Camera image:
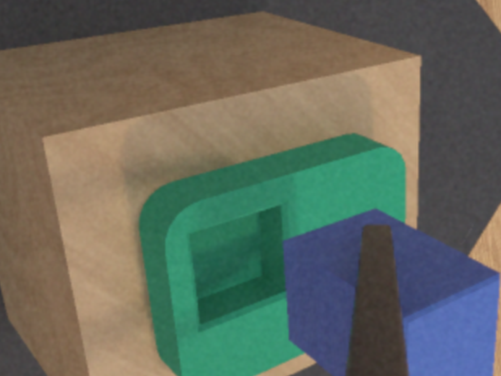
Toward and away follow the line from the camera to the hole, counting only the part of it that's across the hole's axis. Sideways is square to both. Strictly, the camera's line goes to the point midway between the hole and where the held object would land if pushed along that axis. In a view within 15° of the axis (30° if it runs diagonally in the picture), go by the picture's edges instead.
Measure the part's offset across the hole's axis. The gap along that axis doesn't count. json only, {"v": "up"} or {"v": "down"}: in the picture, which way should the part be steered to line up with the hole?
{"v": "down"}
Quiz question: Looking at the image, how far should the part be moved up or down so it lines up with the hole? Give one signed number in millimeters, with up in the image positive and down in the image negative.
-12.8 mm
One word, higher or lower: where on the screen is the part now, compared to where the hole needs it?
higher
